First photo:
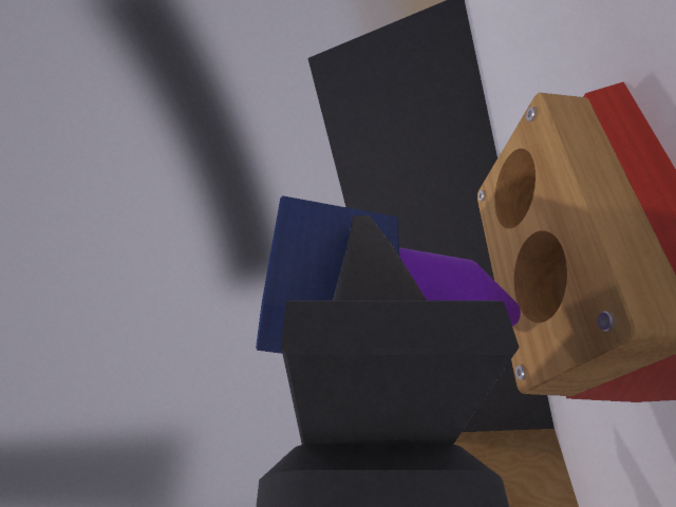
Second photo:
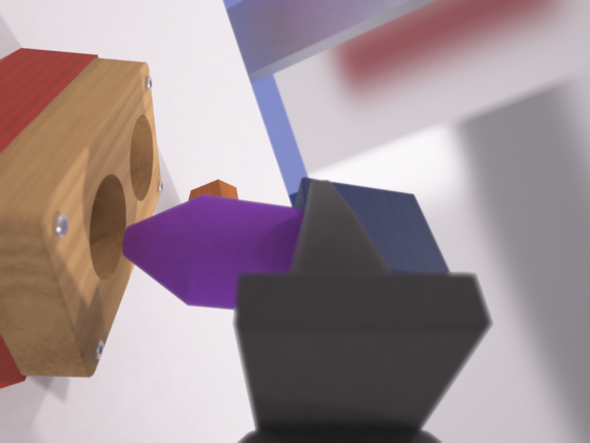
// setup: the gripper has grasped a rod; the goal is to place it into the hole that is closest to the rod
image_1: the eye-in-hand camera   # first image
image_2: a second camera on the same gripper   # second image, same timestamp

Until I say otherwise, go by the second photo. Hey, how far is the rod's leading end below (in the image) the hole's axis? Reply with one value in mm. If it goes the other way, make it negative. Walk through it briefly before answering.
Leading end at (126, 241), hole at (110, 226)
Gap along the axis ≈ 7.3 mm
Pushed straight in, it lands at (93, 239)
Its miss has a component of 13.3 px down in the image
Scale that way ≈ 4.17 px/mm
Offset = 13.3 / 4.17 = 3.2 mm
Answer: 3.2
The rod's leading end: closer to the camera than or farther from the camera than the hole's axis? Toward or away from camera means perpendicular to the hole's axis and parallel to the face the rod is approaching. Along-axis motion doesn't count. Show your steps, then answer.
The second photo: leading end at (126, 241), hole at (110, 226)
The first photo: leading end at (513, 313), hole at (537, 276)
Let g be the gap along the axis, d the offset away from the second photo's camera, and s the offset downward in the second photo
s ≈ 3.2 mm
In the second photo it looks 3.6 mm out along the axis: 0.95 g + 0.31 d = 3.6
In the first photo it looks 11.1 mm across the axis (down is positive): -0.99 d + 0.17 s = 11.1
Solving: g = 7.3 mm, d = -10.7 mm
Answer: Closer
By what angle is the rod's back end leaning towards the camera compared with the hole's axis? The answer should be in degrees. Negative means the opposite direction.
-6
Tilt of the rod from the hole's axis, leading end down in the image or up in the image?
Up
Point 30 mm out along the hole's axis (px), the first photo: (436, 268)
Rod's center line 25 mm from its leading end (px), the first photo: (430, 300)
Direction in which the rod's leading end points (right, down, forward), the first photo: [0.98, 0.16, 0.15]
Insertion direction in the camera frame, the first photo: [0.99, 0.08, 0.07]
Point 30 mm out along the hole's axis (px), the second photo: (229, 233)
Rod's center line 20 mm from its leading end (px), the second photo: (213, 251)
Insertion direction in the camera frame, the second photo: [-0.99, -0.06, -0.08]
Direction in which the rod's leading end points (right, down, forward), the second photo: [-0.98, -0.13, -0.18]
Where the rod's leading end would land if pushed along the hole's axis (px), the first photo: (537, 315)
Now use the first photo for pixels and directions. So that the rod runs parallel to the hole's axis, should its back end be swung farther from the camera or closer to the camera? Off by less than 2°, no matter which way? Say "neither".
Farther
